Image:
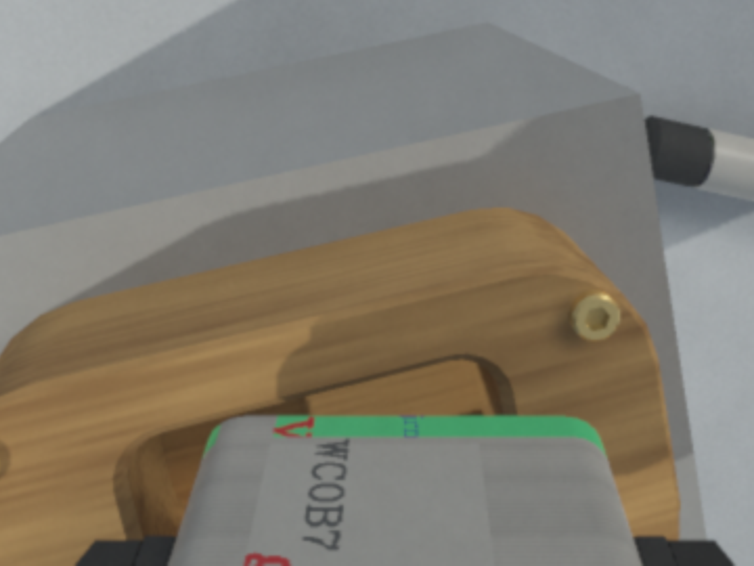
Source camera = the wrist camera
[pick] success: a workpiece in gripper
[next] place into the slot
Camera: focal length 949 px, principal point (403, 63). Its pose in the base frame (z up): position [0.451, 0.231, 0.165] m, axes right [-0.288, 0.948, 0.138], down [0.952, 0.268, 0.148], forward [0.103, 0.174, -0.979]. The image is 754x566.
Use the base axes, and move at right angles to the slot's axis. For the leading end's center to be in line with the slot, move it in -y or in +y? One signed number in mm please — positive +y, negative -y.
-4.5
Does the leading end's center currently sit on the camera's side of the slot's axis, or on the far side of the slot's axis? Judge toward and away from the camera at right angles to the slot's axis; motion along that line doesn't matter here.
Camera's side
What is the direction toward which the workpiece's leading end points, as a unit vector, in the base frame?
[-0.12, 0.11, -0.99]
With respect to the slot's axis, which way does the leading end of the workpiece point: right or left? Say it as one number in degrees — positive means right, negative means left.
9
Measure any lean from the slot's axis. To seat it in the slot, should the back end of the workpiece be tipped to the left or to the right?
right
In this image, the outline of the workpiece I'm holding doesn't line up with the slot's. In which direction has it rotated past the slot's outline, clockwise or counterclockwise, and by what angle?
Clockwise, 11°.
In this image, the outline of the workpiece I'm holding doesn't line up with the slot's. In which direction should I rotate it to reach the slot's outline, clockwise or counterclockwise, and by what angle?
Counterclockwise, 11°.
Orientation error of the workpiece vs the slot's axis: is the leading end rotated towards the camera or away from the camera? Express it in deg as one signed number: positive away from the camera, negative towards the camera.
-4
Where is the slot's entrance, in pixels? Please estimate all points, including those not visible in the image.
(329, 493)
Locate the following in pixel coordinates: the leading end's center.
(404, 496)
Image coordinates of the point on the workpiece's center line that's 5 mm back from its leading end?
(404, 541)
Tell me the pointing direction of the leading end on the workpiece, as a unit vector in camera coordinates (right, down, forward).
[0.00, -0.23, 0.97]
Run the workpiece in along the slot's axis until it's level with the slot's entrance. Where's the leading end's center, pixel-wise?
(394, 452)
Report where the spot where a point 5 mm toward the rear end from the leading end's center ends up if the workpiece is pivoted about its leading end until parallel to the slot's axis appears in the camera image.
(413, 536)
